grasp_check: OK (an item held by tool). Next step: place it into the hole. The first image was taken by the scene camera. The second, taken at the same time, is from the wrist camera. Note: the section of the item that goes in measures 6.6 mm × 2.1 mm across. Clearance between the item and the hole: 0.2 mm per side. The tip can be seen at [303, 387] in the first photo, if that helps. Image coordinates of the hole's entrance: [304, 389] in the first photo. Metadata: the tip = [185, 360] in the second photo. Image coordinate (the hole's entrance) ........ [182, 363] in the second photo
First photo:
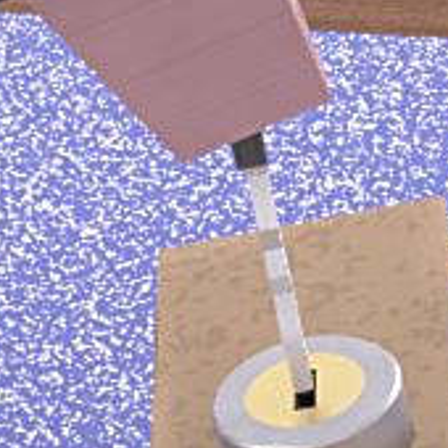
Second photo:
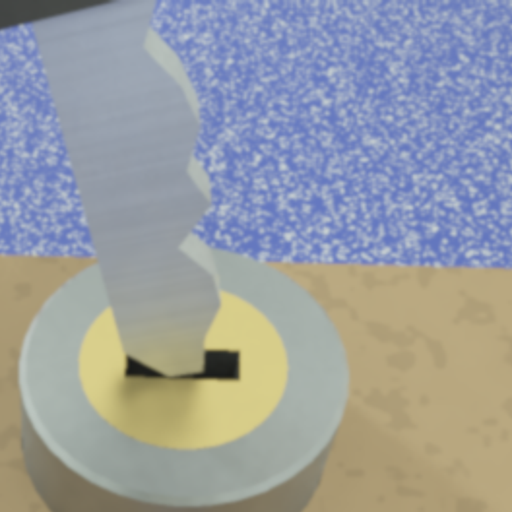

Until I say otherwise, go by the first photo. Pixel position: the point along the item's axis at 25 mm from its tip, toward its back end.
[253, 160]
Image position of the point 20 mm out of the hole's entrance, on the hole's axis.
[263, 227]
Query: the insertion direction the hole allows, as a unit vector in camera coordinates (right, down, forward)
[0.22, 0.88, 0.42]
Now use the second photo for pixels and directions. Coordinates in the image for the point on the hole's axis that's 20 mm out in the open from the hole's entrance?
[220, 103]
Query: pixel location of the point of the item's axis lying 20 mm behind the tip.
[129, 103]
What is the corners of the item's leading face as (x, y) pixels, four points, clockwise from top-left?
[167, 350], [200, 344], [202, 371], [169, 376]
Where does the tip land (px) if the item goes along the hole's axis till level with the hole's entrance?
[184, 364]
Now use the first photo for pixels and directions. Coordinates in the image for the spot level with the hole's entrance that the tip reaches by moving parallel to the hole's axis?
[304, 390]
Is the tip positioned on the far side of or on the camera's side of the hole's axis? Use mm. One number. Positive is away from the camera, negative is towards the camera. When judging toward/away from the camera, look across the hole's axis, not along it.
-0.1
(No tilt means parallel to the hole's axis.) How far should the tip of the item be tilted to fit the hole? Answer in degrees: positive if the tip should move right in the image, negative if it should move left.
+2°
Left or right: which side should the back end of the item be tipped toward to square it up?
Left
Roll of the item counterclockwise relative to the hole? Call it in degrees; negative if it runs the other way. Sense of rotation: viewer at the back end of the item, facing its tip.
5
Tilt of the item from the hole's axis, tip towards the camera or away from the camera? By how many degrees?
towards, 13°
